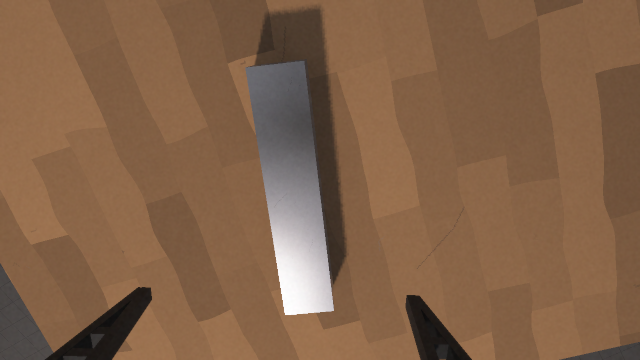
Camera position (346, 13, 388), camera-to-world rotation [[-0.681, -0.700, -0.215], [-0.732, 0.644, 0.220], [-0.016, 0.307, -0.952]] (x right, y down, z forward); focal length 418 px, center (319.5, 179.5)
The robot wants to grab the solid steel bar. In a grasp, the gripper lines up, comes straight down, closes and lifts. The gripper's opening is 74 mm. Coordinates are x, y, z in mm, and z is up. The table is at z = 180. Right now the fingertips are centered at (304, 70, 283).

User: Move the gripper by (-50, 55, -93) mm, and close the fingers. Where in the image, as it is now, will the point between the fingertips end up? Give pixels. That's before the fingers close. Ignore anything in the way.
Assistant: (289, 317)

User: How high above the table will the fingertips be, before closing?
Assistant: 10 mm

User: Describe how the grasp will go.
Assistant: The fingers miss it, and close on air.
